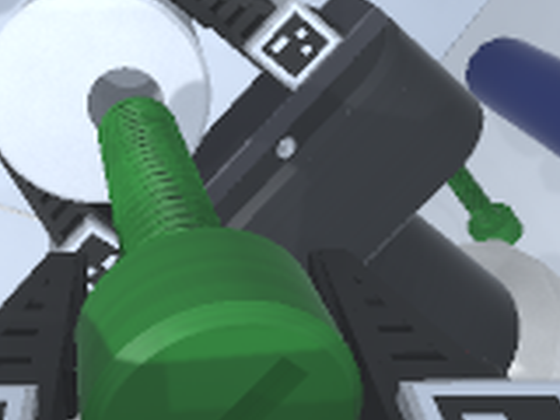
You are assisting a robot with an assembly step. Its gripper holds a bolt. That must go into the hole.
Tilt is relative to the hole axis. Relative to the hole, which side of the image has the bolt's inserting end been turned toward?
Left

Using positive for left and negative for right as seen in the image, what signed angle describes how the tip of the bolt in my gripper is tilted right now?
7.7°

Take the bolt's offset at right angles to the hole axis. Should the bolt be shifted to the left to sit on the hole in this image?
Yes

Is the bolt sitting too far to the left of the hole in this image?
No

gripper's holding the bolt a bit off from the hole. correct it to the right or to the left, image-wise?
to the left

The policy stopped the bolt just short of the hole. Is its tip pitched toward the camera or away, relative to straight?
Its tip is pitched toward the camera.

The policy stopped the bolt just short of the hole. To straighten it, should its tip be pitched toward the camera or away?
Its tip should be pitched away from the camera.
